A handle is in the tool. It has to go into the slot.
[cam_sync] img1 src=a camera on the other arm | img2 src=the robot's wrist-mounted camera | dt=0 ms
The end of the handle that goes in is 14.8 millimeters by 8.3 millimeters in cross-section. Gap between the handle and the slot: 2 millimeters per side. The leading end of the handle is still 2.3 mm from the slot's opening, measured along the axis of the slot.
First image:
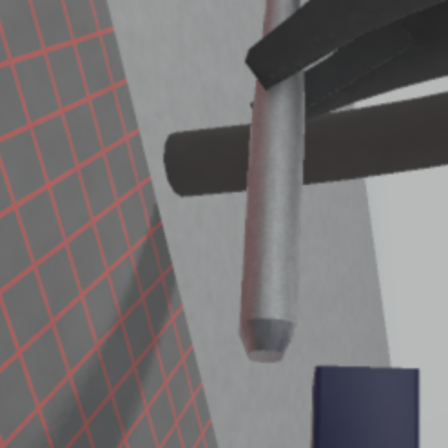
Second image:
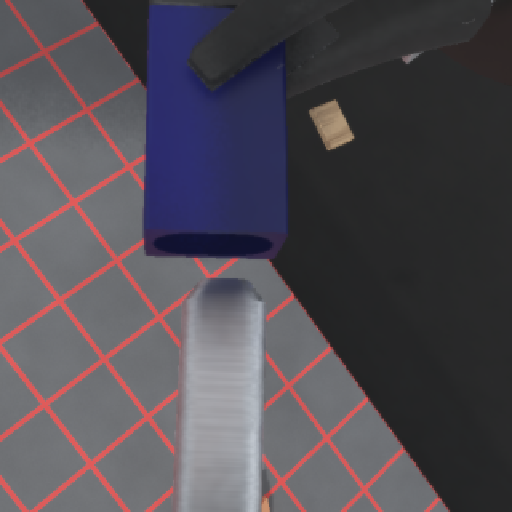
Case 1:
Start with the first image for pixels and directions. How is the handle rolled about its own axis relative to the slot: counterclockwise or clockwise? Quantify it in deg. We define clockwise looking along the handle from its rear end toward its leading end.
counterclockwise, 6°
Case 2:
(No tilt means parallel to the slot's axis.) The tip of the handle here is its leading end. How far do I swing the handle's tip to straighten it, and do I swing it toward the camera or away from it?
2°, away from the camera
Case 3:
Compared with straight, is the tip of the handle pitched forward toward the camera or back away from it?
The tip is pitched forward toward the camera.
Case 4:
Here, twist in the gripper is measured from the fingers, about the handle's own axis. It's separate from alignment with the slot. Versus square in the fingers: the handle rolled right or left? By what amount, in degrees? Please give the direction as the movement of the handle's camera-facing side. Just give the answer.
right, 6°
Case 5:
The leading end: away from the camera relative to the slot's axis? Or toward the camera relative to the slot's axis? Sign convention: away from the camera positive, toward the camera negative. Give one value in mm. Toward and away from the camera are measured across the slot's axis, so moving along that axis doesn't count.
-3.4
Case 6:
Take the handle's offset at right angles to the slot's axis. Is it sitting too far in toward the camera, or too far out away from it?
Too far in toward the camera
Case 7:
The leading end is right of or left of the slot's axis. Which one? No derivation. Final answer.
left
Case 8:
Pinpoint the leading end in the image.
(266, 356)
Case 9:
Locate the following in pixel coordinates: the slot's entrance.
(362, 378)
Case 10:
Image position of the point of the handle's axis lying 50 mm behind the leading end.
(280, 61)
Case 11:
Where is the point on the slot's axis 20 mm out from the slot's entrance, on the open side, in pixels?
(364, 252)
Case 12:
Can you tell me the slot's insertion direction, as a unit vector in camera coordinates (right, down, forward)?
[-0.02, 0.96, -0.26]
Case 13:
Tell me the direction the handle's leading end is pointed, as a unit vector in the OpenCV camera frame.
[-0.01, 0.96, -0.29]
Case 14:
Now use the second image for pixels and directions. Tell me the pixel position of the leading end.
(225, 281)
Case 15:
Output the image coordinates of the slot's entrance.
(213, 245)
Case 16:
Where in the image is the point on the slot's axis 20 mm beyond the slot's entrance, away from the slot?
(212, 373)
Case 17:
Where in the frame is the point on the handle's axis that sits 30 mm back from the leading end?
(218, 456)
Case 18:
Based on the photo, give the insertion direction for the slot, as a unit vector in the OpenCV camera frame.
[0.00, -0.98, 0.19]
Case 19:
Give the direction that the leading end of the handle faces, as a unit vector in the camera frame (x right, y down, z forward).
[0.04, -0.98, 0.19]
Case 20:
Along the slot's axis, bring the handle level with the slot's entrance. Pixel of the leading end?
(225, 269)
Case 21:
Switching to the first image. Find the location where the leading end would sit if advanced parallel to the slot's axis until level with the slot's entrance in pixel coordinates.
(265, 372)
